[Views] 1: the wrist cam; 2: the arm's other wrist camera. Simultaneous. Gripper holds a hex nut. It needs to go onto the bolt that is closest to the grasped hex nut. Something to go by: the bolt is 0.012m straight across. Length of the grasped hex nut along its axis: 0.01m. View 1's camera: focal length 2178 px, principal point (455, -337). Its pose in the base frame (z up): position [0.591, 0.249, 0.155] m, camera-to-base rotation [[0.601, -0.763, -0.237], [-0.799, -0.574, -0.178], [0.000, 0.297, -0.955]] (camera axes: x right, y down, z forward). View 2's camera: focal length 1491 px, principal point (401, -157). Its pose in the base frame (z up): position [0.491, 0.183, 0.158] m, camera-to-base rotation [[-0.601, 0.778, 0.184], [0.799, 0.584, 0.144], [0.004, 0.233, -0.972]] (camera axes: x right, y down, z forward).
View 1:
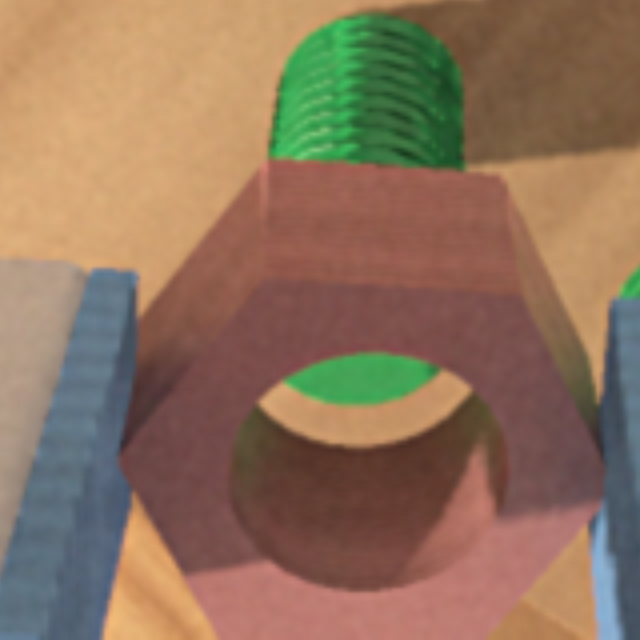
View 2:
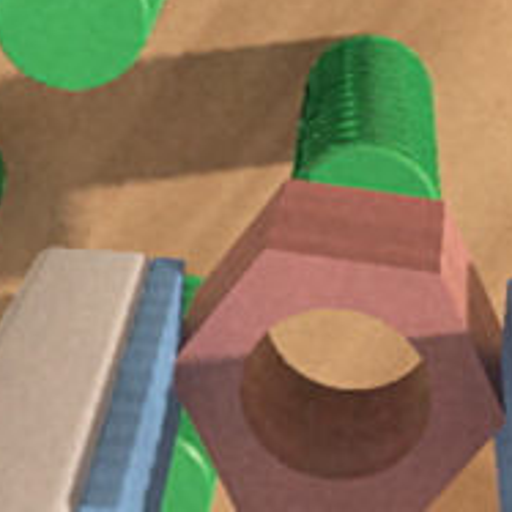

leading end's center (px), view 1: (362, 337)
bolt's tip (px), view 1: (354, 316)
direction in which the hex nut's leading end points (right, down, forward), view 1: [-0.07, -0.30, 0.95]
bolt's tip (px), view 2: (363, 218)
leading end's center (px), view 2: (350, 311)
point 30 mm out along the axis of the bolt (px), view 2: (351, 477)
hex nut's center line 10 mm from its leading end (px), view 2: (335, 394)
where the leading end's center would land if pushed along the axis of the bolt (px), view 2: (353, 261)
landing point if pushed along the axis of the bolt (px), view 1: (368, 256)
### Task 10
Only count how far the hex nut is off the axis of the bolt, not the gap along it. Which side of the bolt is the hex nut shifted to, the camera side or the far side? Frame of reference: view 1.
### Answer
The camera side, 4 mm.
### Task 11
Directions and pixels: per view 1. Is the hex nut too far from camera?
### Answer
No
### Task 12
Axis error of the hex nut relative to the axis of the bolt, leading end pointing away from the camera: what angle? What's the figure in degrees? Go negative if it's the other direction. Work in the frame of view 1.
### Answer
0
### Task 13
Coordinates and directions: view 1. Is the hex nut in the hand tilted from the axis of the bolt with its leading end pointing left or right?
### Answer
left
